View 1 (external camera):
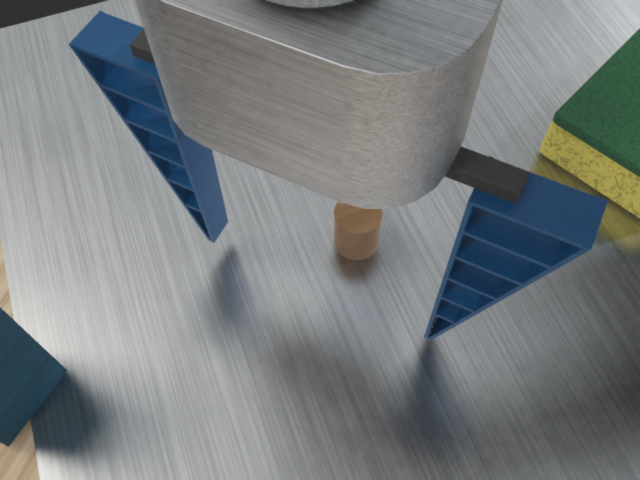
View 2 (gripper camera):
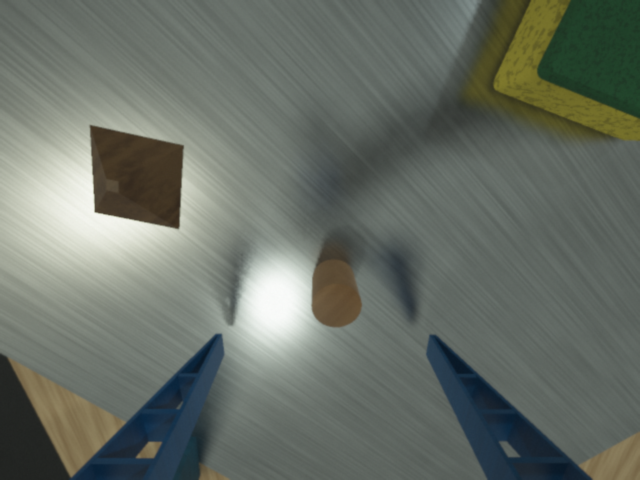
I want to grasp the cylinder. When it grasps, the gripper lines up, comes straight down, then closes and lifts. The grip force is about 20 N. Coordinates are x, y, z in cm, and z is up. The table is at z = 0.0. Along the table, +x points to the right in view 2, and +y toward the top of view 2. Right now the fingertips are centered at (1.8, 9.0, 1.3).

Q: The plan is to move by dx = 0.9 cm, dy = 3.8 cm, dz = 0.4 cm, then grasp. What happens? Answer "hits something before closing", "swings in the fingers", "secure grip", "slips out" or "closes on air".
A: secure grip
